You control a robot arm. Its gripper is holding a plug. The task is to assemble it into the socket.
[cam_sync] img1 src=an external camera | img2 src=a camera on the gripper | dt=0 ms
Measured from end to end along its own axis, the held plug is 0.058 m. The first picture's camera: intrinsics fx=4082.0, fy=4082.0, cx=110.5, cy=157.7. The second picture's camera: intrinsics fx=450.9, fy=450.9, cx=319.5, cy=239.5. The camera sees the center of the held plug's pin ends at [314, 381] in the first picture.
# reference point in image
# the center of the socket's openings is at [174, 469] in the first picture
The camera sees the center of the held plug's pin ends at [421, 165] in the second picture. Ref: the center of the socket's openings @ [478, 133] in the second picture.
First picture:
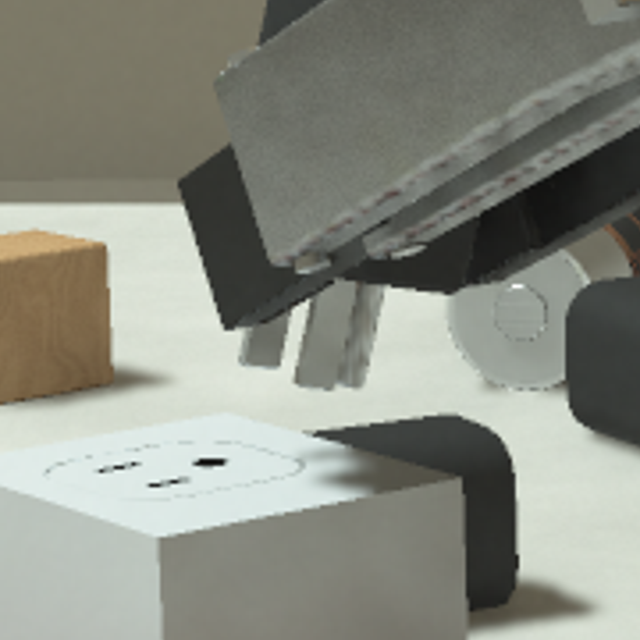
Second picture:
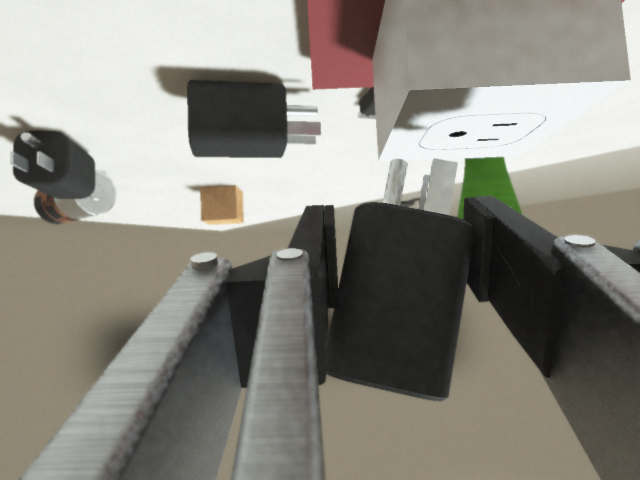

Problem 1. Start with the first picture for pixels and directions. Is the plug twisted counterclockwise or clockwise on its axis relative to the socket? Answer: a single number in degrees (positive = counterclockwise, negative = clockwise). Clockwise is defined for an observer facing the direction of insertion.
3

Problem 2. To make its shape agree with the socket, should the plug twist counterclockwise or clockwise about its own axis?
clockwise

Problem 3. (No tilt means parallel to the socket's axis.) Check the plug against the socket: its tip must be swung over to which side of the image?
Right

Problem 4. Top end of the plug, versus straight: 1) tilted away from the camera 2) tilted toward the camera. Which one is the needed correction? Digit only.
2

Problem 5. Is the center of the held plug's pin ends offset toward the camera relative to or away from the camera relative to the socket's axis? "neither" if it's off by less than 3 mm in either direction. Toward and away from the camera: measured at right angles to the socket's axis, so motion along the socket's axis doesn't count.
away

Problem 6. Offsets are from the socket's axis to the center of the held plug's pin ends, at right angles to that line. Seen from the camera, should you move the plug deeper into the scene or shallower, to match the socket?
Shallower
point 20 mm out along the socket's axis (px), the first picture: [168, 326]
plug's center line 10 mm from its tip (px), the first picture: [329, 311]
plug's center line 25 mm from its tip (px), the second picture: [404, 254]
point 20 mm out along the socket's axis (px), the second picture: [483, 201]
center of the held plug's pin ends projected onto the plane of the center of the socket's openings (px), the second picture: [418, 127]
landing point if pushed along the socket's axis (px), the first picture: [317, 456]

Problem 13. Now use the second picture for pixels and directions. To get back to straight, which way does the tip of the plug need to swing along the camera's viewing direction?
Toward the camera

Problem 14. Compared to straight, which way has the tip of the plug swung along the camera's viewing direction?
Away from the camera
